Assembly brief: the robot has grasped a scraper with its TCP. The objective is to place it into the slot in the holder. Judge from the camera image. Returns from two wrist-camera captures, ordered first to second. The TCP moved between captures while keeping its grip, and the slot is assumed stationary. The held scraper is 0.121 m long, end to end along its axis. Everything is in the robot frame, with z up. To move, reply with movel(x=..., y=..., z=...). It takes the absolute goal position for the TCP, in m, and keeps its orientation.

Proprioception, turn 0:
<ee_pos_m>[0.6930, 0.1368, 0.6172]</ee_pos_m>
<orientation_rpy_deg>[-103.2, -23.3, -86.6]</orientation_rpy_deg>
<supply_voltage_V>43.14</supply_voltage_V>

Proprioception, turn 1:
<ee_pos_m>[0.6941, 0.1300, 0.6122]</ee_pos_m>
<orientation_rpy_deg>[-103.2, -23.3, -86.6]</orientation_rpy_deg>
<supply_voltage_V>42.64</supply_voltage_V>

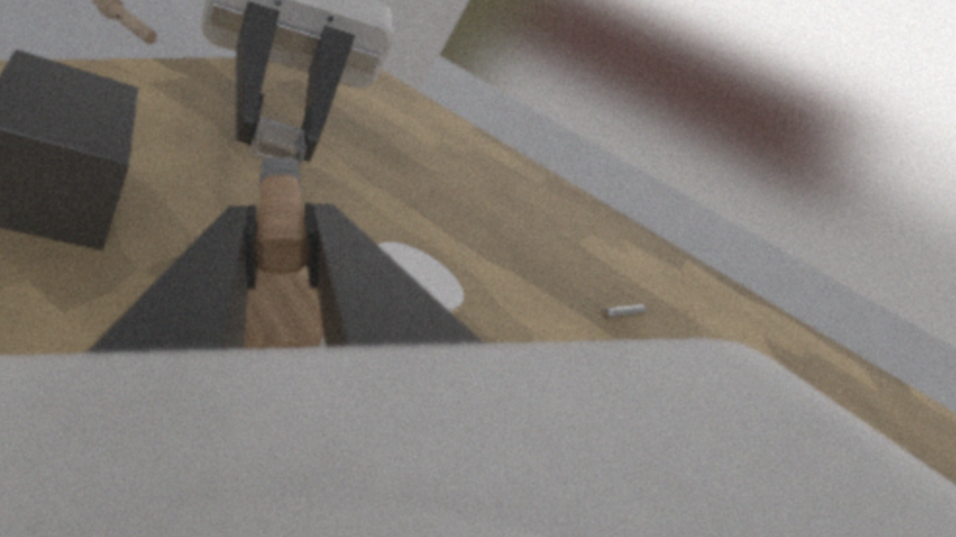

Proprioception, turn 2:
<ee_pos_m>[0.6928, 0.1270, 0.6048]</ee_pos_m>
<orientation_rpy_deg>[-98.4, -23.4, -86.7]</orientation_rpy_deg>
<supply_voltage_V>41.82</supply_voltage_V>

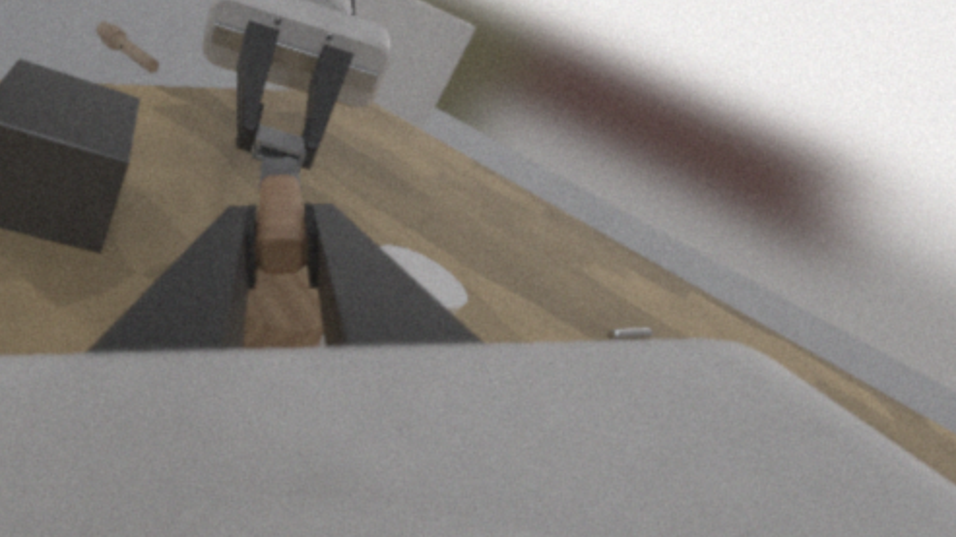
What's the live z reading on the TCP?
0.6048
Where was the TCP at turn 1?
[0.6941, 0.1300, 0.6122]
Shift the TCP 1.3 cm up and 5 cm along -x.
movel(x=0.6428, y=0.1270, z=0.6178)
